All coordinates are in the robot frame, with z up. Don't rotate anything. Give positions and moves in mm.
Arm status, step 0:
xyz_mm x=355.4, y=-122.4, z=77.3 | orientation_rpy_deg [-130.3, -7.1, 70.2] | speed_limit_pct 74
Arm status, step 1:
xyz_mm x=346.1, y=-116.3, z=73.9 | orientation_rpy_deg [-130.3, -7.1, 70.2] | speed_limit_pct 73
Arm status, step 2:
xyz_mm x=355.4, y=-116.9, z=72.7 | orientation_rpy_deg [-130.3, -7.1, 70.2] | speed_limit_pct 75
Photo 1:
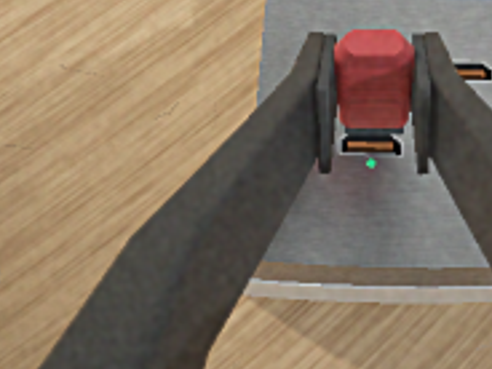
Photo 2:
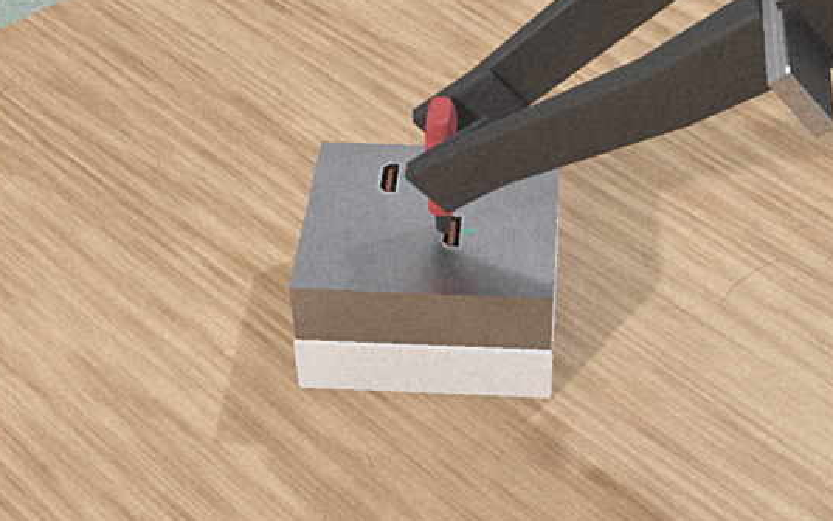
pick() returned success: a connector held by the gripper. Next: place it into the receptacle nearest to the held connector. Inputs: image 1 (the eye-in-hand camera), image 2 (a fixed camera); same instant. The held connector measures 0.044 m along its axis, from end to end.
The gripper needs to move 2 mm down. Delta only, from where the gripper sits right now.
x=0.0, y=0.0, z=-2.0
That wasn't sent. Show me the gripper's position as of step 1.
x=346.1, y=-116.3, z=73.9
